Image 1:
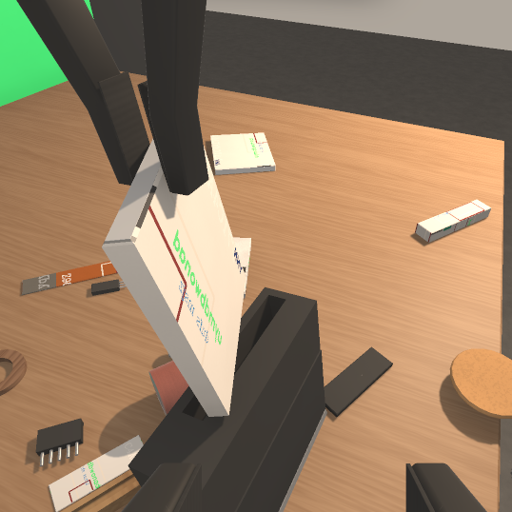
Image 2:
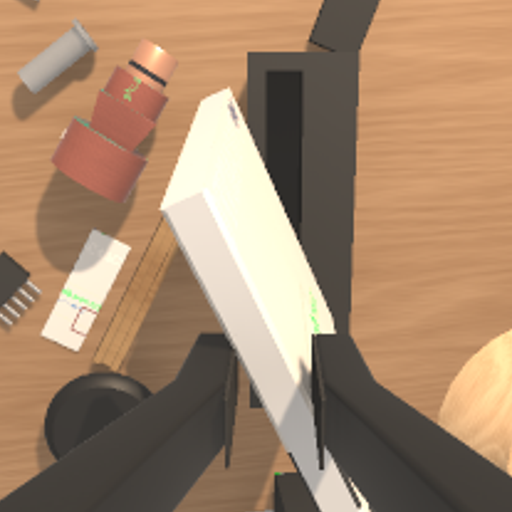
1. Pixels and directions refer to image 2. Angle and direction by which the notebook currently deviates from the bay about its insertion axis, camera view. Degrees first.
23.8° counterclockwise

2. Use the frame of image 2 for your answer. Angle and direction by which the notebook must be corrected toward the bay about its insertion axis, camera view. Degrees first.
23.8° clockwise

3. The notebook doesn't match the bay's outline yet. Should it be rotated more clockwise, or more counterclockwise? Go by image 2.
It should be rotated more clockwise.

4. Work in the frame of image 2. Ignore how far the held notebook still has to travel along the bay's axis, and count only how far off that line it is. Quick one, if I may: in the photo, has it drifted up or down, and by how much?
Down, 1.4 mm

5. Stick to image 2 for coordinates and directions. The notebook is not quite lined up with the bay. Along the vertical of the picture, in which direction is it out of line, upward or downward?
Downward

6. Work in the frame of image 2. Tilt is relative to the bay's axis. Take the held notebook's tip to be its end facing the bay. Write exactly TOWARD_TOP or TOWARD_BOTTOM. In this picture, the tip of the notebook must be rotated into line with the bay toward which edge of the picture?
TOWARD_BOTTOM

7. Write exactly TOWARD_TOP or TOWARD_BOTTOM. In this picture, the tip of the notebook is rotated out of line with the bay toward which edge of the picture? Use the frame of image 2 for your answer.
TOWARD_TOP

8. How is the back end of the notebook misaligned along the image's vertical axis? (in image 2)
Tilted down

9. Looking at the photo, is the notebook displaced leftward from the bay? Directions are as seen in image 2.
Yes

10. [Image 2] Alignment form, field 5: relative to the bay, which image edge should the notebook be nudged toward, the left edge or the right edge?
Right edge

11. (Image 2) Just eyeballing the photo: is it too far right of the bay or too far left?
It's too far left.

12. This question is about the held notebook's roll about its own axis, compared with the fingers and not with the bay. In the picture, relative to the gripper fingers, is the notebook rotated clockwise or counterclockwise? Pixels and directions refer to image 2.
It's rotated counterclockwise.
